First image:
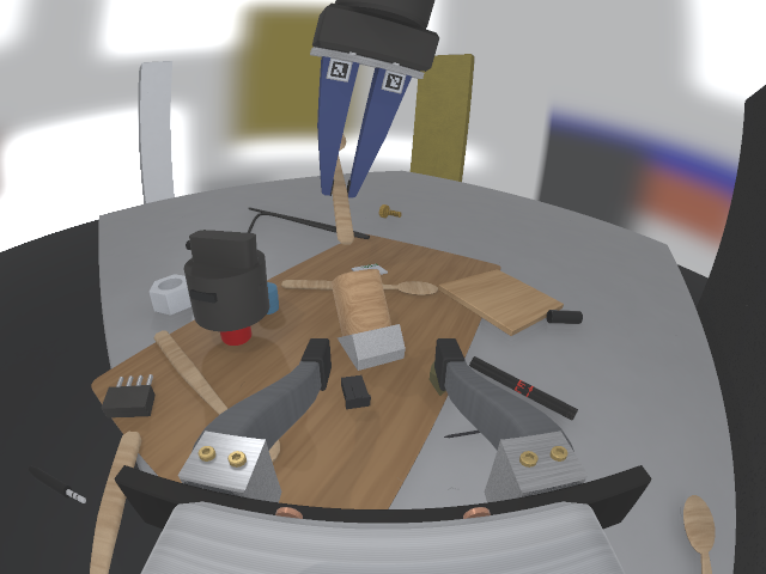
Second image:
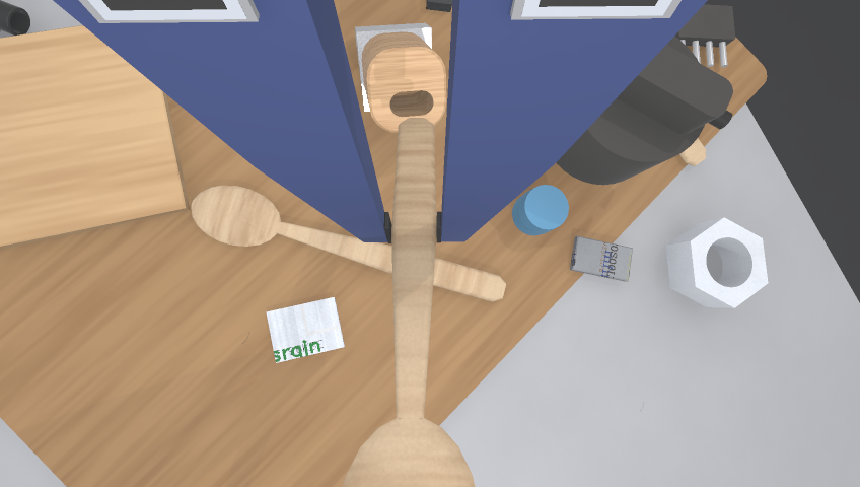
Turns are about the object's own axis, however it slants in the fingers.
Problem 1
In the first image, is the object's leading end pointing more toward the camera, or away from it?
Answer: Toward
